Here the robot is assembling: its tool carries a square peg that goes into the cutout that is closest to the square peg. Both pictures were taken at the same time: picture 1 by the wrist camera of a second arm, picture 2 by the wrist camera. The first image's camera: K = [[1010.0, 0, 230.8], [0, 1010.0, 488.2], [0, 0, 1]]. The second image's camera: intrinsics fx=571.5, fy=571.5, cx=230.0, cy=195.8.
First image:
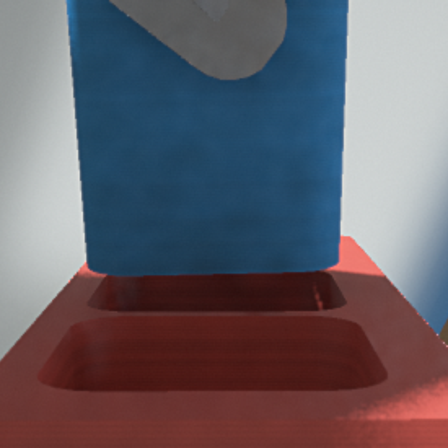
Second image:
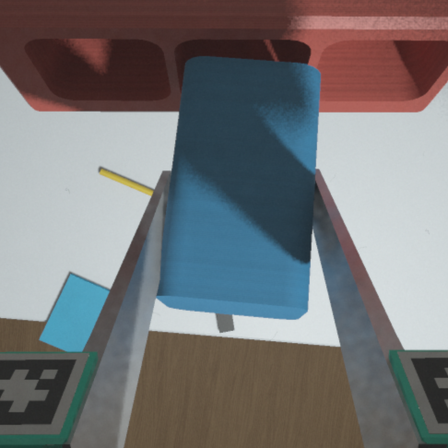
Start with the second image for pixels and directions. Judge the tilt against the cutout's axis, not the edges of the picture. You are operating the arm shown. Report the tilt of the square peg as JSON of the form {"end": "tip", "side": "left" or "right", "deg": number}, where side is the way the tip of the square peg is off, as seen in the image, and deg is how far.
{"end": "tip", "side": "right", "deg": 6}
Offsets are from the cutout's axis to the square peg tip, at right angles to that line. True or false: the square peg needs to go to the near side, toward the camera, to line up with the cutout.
False
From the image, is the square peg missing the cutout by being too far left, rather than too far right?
No
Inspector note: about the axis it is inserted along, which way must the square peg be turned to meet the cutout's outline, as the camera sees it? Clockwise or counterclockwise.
clockwise
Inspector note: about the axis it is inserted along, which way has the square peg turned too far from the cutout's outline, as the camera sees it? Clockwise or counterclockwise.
counterclockwise
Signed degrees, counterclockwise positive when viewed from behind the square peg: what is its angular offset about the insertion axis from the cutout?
+2
